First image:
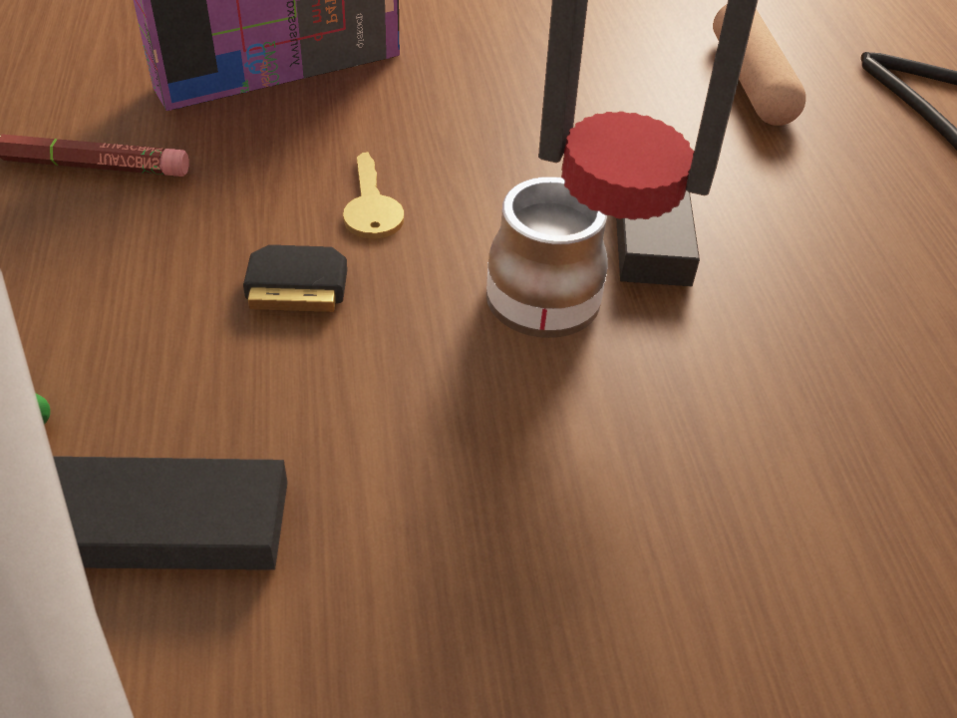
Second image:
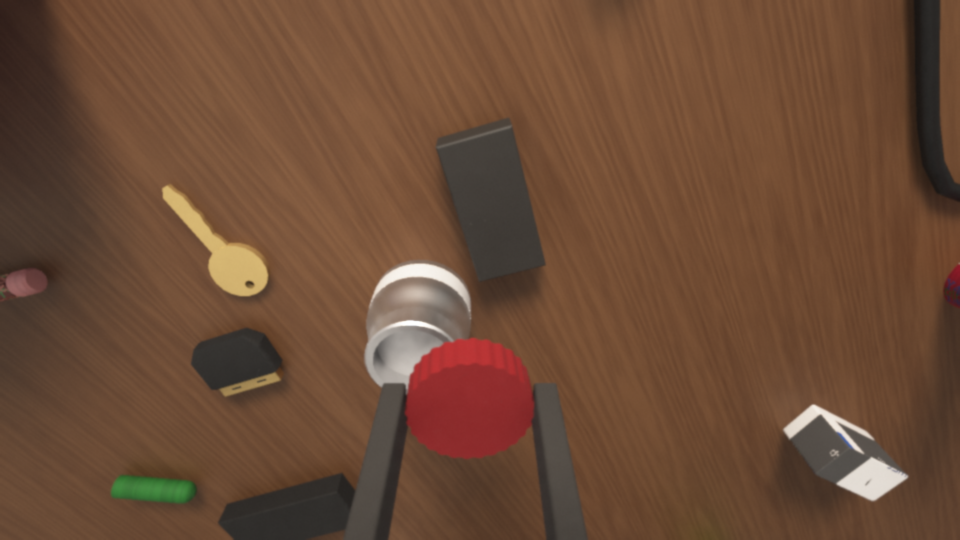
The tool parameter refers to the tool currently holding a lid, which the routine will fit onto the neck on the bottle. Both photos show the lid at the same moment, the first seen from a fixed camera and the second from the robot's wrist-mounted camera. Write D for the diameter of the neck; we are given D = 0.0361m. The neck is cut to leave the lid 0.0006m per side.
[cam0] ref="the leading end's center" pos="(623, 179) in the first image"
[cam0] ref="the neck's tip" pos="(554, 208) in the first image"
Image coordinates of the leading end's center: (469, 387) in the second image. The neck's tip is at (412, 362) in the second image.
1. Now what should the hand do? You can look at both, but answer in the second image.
Shift the lid 20.6 mm left and 4.7 mm away from the camera. Then slide it straight on.
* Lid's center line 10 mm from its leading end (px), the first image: (629, 154)
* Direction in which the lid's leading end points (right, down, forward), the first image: [-0.08, 0.67, 0.74]
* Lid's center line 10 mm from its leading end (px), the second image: (470, 408)
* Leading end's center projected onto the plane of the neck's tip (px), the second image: (469, 356)
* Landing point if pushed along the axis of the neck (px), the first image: (616, 218)
